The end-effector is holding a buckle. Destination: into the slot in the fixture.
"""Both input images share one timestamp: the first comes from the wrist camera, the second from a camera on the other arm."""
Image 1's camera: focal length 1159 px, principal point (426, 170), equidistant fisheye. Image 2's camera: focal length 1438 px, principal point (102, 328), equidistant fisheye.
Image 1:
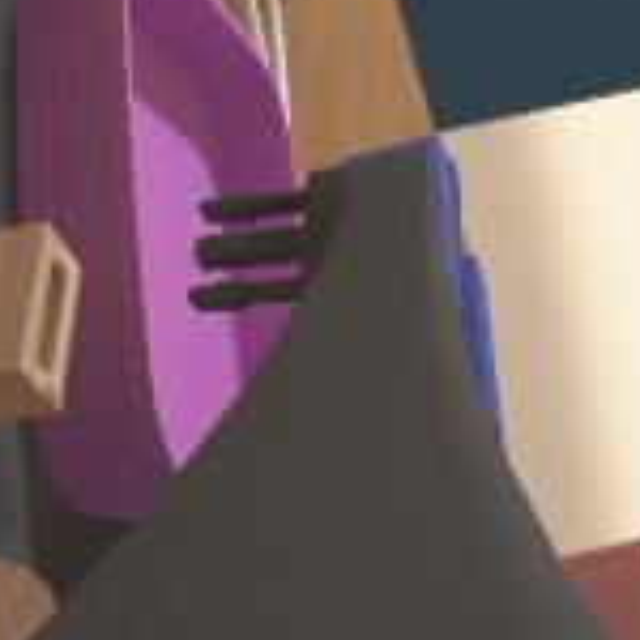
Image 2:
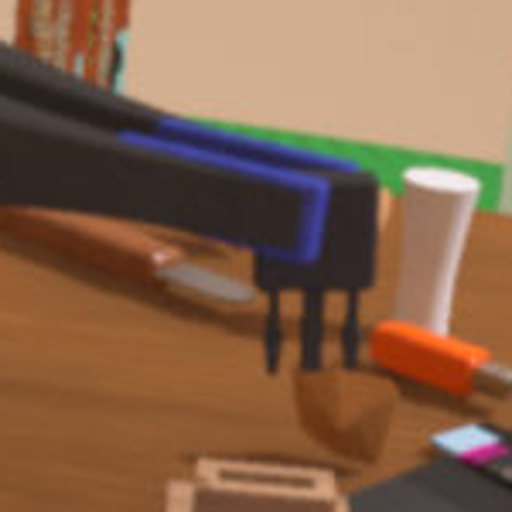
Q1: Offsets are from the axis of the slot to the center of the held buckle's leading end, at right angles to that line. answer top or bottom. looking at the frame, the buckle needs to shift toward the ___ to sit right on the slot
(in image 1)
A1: bottom

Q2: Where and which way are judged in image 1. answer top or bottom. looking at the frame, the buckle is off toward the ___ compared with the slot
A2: top

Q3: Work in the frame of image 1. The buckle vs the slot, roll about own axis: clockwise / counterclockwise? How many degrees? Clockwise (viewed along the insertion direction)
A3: Counterclockwise, 6°

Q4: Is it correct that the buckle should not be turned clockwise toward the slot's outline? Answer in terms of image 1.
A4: No

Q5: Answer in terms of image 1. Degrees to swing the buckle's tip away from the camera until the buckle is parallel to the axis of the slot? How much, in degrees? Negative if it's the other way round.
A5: -2

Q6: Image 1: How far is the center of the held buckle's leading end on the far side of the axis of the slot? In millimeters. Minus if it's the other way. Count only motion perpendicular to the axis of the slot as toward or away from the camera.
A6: 3.4

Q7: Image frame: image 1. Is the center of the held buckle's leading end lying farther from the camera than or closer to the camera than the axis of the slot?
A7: Farther

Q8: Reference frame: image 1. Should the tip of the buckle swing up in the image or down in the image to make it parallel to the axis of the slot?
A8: Down

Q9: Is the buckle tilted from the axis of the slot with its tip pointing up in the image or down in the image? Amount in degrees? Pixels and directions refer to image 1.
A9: Up, 5°

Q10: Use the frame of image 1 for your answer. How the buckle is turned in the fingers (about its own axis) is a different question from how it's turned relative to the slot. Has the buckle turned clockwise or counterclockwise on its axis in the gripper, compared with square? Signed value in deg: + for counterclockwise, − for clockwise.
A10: 27
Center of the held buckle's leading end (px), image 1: (198, 254)
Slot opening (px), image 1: (52, 314)
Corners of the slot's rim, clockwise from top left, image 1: (53, 254), (67, 273), (51, 377), (36, 360)
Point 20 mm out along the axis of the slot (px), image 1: (169, 292)
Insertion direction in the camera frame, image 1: [-0.97, 0.20, 0.13]
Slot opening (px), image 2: (266, 479)
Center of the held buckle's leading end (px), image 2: (310, 369)
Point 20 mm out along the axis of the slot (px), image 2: (278, 388)
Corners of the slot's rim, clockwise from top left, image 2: (216, 469), (314, 478), (316, 489), (216, 480)
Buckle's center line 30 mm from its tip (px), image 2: (316, 223)
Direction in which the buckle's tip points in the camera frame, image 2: [0.02, 0.92, 0.39]
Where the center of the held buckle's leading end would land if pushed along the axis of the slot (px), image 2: (294, 480)
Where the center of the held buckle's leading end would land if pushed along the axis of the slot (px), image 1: (55, 283)

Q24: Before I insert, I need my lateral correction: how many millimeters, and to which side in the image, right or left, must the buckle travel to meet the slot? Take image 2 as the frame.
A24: 5.7 mm, left

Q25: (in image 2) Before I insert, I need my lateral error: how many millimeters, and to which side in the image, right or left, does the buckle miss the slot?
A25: 5.7 mm, right
